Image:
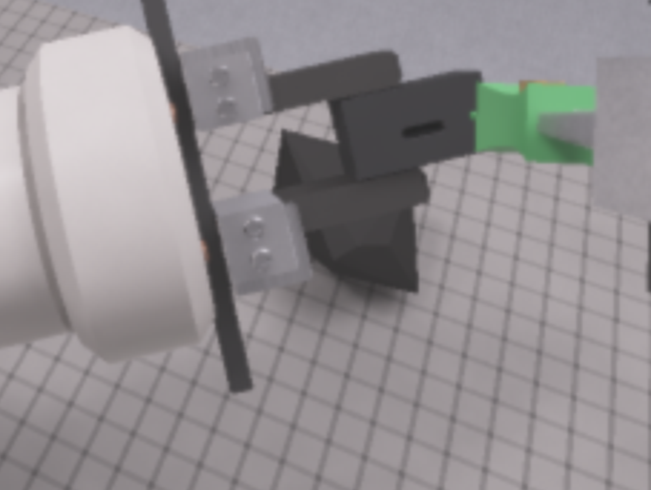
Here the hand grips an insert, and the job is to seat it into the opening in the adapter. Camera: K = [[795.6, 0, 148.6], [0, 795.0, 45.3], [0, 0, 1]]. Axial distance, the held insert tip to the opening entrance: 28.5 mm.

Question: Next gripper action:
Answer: Swing the insert's tail end 2.3 degrees nearer to the camera, pivoting on its tip. Turn it 16.2 degrees anticlockwise, as seen from its tail end. Shift the insert 5.8 mm toward the bottom of the picture and 3.2 mm nearer to the camera. Then push it straight in.
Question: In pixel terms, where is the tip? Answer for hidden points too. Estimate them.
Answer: (487, 116)
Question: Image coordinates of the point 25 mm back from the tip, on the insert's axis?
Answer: (549, 122)
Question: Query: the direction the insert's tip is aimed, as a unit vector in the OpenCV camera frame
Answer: [-0.03, 0.04, 1.00]
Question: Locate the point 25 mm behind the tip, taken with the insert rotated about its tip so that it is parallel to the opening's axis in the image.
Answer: (544, 124)
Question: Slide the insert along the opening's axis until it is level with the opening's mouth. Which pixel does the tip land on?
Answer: (440, 109)
